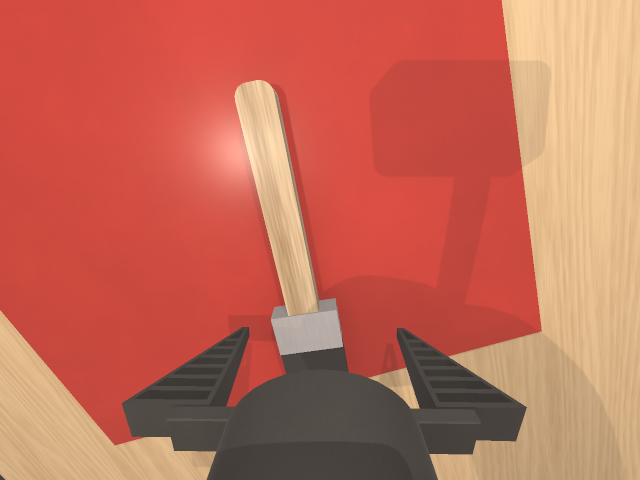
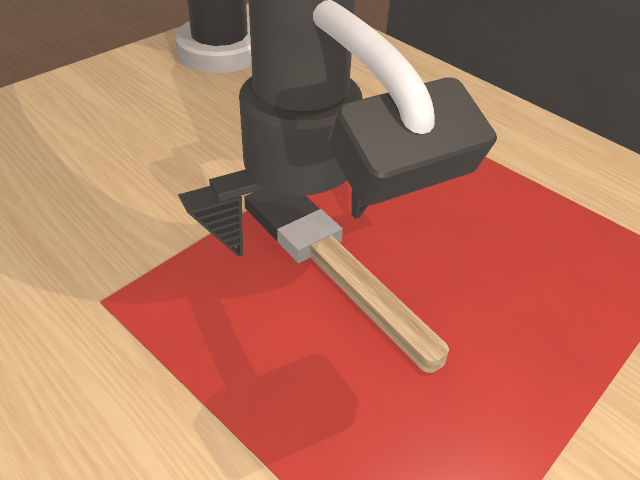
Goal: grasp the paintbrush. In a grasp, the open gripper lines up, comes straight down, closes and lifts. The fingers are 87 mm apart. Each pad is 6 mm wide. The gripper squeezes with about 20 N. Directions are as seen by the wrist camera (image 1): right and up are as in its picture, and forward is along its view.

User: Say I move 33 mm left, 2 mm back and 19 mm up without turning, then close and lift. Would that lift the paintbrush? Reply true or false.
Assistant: true

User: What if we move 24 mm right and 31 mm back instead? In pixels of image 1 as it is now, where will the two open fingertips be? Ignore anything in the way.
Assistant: (282, 352) and (464, 353)
